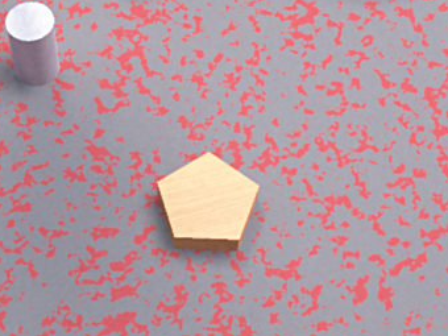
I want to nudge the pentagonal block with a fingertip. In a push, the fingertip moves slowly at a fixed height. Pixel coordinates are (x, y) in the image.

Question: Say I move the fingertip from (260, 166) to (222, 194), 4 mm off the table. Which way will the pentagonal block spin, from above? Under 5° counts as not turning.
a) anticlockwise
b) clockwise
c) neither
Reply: c
